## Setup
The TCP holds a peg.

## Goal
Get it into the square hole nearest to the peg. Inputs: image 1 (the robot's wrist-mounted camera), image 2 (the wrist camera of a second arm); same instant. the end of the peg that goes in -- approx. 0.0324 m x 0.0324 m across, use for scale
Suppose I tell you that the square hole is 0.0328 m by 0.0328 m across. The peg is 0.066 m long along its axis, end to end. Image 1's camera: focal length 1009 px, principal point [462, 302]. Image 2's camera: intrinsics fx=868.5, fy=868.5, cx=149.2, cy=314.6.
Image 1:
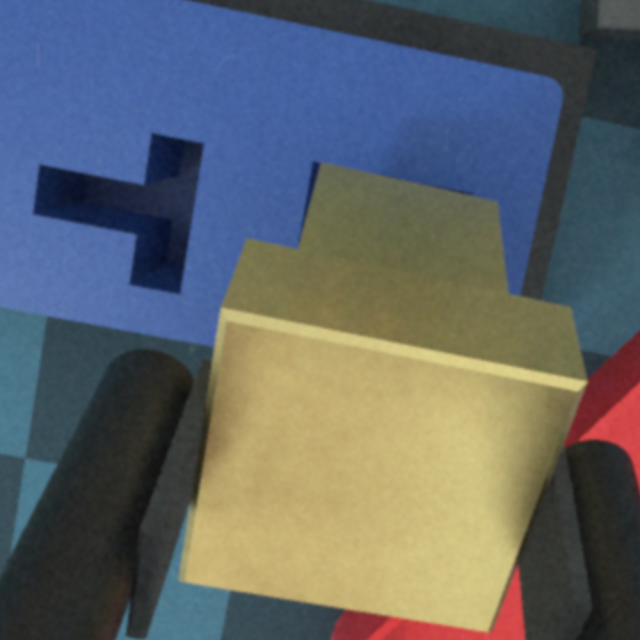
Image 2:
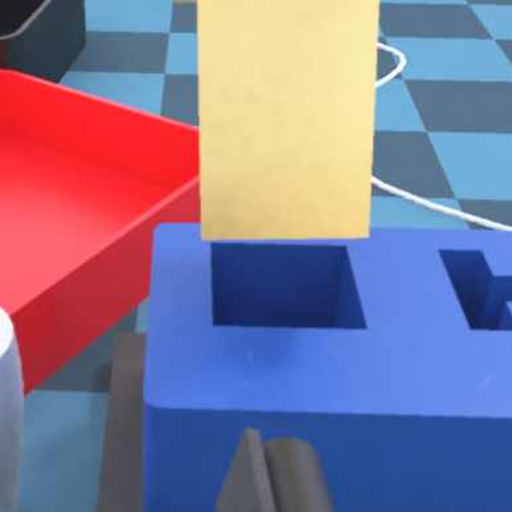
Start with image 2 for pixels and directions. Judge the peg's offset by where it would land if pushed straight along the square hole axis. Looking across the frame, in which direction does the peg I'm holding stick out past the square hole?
To the left.
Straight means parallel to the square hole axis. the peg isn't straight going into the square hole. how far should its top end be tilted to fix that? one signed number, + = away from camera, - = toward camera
-19°
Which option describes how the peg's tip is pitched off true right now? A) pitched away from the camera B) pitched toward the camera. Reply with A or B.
B
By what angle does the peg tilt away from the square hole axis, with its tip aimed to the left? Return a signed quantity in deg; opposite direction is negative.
-5
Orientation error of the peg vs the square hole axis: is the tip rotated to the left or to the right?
Right
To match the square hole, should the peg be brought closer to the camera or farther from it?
Farther
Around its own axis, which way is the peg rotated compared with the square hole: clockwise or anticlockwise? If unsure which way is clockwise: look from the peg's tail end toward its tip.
Clockwise
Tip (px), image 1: [391, 259]
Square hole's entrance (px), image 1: [378, 256]
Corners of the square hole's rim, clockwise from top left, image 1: [312, 161], [473, 193], [441, 348], [284, 318]
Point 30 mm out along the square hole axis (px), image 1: [371, 280]
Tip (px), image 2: [279, 221]
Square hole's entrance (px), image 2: [283, 283]
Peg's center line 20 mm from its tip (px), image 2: [280, 126]
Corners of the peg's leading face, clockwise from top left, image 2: [204, 208], [346, 205], [368, 237], [201, 240]
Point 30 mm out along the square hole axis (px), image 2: [297, 164]
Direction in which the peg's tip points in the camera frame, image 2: [0.03, 0.95, 0.31]
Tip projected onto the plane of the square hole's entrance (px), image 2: [272, 289]
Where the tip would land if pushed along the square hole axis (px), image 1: [393, 247]
